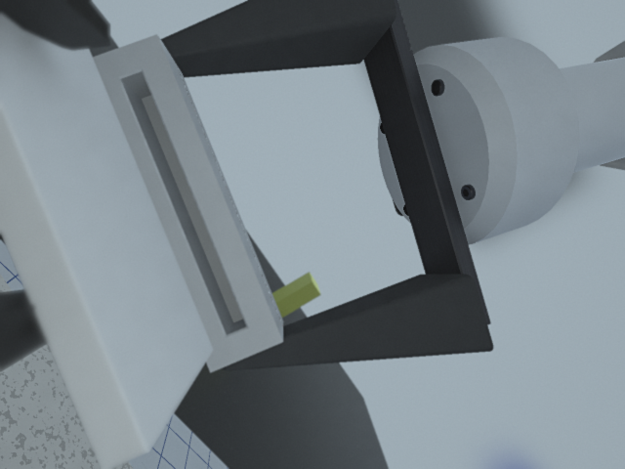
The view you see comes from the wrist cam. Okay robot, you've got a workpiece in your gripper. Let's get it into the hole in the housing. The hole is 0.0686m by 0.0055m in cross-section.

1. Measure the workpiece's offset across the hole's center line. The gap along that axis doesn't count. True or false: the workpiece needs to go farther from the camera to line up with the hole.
False

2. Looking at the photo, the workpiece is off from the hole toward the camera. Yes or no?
No

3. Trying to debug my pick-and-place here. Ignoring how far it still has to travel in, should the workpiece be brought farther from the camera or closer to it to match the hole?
Closer

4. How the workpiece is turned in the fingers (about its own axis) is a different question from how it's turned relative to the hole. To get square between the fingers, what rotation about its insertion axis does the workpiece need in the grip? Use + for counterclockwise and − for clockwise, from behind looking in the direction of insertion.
-22°

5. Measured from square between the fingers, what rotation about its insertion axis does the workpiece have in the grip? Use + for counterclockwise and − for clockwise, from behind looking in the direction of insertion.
22°
